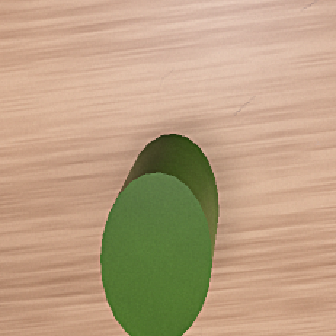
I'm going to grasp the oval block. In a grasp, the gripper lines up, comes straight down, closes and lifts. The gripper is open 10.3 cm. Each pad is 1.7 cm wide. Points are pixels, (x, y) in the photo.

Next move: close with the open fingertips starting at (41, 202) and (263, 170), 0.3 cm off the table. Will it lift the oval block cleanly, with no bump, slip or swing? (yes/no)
yes
